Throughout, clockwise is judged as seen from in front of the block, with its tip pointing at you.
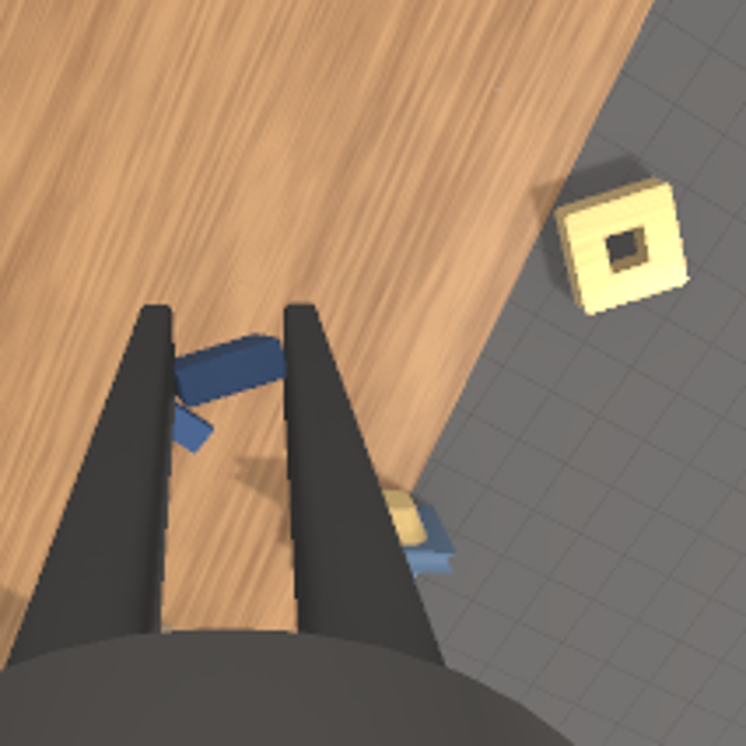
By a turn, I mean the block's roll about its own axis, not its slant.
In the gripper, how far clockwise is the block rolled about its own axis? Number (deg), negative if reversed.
16

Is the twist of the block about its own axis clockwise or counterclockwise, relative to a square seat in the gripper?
Clockwise
